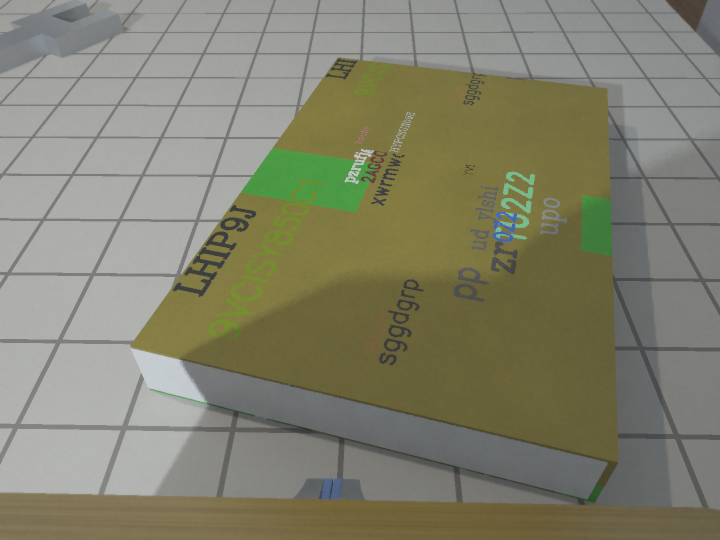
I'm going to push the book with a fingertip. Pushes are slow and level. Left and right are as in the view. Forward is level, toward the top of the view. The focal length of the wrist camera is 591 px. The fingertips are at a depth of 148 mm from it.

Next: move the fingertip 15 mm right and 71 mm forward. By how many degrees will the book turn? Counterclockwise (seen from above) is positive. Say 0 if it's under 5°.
0

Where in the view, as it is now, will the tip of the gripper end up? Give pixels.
(384, 287)
